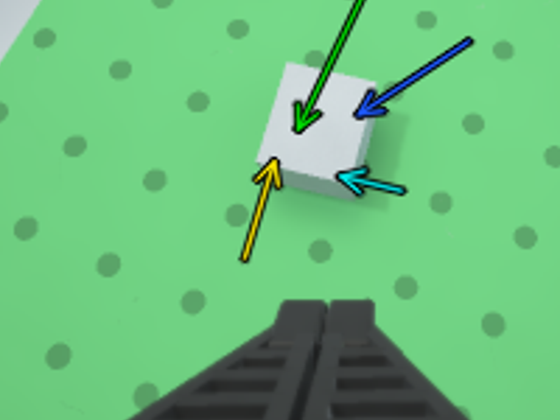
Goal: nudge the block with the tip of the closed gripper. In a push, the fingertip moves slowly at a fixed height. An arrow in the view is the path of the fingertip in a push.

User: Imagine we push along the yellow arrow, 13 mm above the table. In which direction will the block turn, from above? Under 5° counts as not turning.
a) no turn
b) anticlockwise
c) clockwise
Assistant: c
